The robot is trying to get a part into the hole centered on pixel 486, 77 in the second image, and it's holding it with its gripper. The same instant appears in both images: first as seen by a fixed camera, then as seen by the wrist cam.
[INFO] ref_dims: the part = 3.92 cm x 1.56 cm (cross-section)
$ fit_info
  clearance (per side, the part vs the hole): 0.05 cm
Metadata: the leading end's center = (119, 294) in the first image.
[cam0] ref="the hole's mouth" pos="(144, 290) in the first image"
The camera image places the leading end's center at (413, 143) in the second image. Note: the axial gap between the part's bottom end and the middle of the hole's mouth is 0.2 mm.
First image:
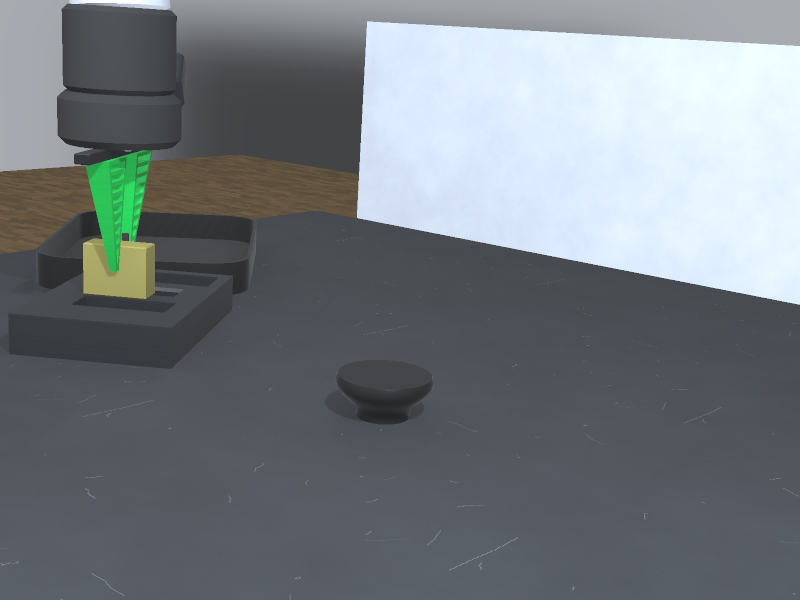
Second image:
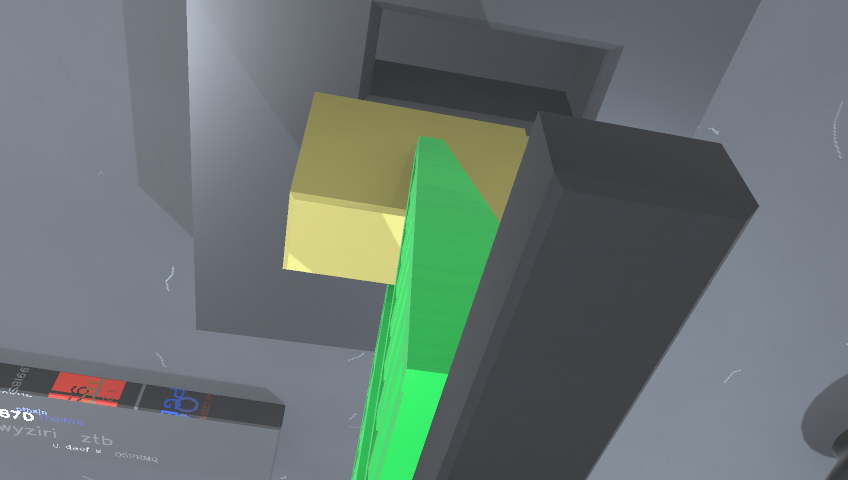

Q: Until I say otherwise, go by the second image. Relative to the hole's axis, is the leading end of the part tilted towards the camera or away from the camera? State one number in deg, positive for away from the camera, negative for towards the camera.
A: 0
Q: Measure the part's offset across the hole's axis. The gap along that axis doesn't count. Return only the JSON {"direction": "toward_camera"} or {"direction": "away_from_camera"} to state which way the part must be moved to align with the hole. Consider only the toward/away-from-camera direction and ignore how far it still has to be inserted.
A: {"direction": "toward_camera"}
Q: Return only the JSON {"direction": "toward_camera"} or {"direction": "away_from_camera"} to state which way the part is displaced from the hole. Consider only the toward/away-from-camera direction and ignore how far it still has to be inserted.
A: {"direction": "away_from_camera"}
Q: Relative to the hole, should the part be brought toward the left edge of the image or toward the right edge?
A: It should be brought toward the right edge.
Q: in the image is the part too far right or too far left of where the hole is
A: too far left
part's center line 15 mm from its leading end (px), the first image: (119, 270)
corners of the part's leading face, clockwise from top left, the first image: (85, 294), (94, 289), (153, 294), (145, 299)
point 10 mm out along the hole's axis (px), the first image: (144, 274)
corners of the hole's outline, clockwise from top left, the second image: (382, 13), (609, 54), (579, 134), (368, 100)
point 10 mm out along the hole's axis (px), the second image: (490, 105)
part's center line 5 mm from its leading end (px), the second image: (413, 158)
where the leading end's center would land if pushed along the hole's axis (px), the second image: (413, 143)
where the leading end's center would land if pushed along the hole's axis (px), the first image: (119, 294)
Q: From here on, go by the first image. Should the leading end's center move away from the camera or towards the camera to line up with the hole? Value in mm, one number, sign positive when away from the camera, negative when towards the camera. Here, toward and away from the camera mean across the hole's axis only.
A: +11.5
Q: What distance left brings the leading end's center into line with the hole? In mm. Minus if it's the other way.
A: -15.1
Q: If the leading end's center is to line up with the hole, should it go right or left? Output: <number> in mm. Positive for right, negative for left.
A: +15.1
